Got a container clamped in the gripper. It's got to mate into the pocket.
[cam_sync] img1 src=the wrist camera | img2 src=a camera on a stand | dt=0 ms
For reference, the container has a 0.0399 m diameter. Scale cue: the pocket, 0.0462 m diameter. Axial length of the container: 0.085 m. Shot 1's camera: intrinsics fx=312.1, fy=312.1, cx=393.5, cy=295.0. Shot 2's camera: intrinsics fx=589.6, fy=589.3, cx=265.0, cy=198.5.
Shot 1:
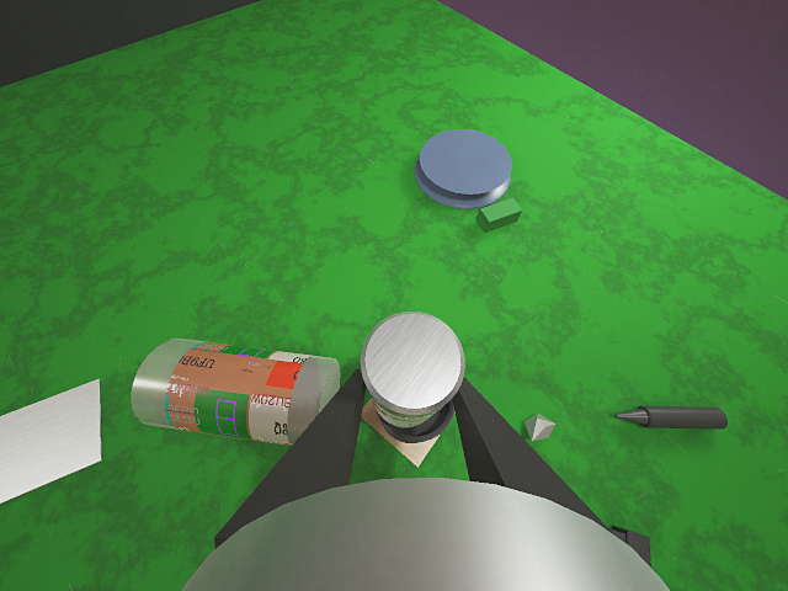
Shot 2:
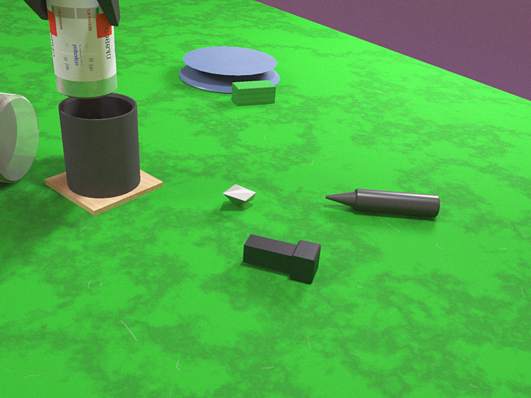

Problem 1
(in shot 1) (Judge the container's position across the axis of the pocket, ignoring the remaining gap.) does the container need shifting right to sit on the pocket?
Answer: yes
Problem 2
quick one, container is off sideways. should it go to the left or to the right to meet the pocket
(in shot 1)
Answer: to the right
